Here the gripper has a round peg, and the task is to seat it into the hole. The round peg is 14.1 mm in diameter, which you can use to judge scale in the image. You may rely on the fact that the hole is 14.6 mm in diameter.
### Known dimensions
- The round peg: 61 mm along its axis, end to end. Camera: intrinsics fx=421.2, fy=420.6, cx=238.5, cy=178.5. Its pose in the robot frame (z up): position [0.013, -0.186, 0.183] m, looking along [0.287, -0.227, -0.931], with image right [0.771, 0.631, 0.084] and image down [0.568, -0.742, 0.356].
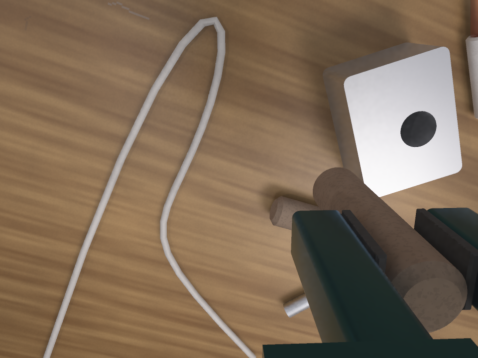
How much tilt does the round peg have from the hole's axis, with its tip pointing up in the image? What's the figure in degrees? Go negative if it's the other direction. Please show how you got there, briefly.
Tip at (334, 187)
50 mm back along its center line: (403, 271)
If it were straight, that would be at (411, 285)
The difference has a component of 14.8 px up in the image
At about 4.52 px/mm, that's 14.8 / 4.52 = 3.3 mm
Its rear end leans asin(3.3 / 50) = 4° that way, so its tip points down in the image
Answer: -4
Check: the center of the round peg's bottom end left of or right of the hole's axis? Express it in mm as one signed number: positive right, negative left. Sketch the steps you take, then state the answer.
Tip at (334, 187), hole at (418, 129)
Gap along the axis ≈ 38.8 mm
Pushed straight in, it lands at (304, 150)
Its miss has a component of 111.6 px left
Scale that way ≈ 2.5 px/mm
Offset = 111.6 / 2.5 = 44.6 mm
Answer: -44.6
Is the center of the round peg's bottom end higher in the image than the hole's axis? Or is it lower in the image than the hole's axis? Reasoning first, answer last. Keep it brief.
Tip at (334, 187), hole at (418, 129)
Gap along the axis ≈ 38.8 mm
Pushed straight in, it lands at (304, 150)
Its miss has a component of 18.5 px down in the image
Scale that way ≈ 2.5 px/mm
Offset = 18.5 / 2.5 = 7.4 mm
Answer: lower
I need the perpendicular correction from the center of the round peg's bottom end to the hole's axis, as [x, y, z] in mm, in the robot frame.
[29.8, 34.0, 0.0]
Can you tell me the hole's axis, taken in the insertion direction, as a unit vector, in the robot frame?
[0.00, 0.00, -1.00]
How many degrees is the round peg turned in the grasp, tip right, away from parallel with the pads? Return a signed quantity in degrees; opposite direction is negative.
0
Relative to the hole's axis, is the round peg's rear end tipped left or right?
left
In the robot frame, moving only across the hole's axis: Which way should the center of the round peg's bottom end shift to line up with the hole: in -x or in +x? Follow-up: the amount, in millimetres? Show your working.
Move right ≈ 44.6 mm, along [0.77, 0.63, 0.00]
Move down in the image ≈ -7.4 mm, along [0.63, -0.77, 0.00]
x: 44.6 × 0.77 + -7.4 × 0.63 = 29.7 mm
Answer: +x, 29.7 mm
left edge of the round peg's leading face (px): (317, 188)
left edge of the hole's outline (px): (400, 129)
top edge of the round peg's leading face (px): (335, 171)
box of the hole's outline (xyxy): [400, 111, 436, 147]
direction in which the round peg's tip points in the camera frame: [-0.04, -0.29, 0.95]
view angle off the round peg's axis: 24 degrees
